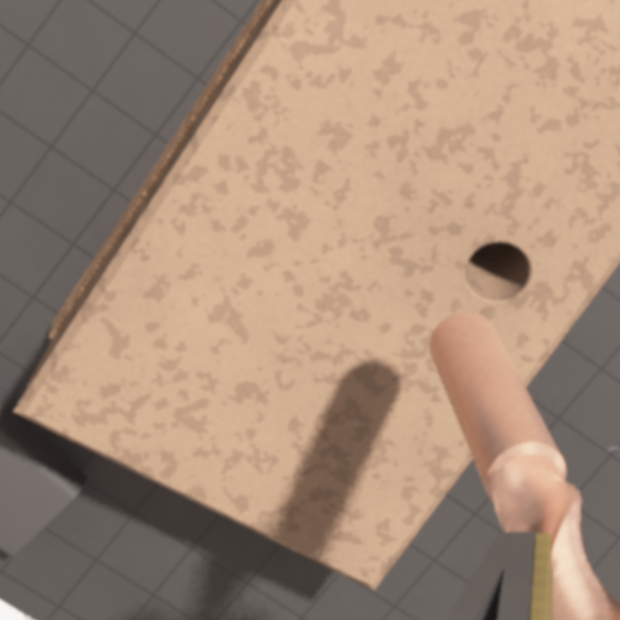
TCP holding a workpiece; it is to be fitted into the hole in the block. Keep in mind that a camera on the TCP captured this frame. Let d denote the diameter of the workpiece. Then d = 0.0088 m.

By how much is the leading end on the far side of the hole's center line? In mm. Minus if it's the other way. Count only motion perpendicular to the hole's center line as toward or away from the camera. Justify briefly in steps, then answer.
Leading end at (461,340), hole at (498,272)
Gap along the axis ≈ 25.1 mm
Pushed straight in, it lands at (455,261)
Its miss has a component of 15.6 px to the near side
Scale that way ≈ 6.19 px/mm
Offset = 15.6 / 6.19 = 2.5 mm
=> -2.5

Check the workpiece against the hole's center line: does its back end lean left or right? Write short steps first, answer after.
Leading end at (461,340)
50 mm back along its center line: (568,568)
If it were straight, that would be at (479,581)
The difference has a component of 90.2 px right
At about 10.45 px/mm, that's 90.2 / 10.45 = 8.6 mm
Its back end leans asin(8.6 / 50) = 10° that way, so its leading end points left
=> Right
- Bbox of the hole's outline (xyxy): [465, 242, 530, 301]
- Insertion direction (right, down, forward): [-0.13, -0.33, 0.94]
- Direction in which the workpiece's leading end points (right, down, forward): [-0.30, -0.31, 0.90]
